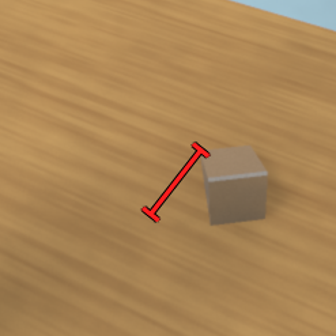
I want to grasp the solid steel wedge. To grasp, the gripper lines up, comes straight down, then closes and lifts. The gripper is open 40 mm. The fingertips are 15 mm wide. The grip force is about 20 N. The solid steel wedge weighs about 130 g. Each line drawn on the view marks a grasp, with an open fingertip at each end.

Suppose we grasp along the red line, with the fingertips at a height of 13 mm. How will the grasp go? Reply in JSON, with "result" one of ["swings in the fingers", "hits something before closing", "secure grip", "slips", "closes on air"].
{"result": "slips"}
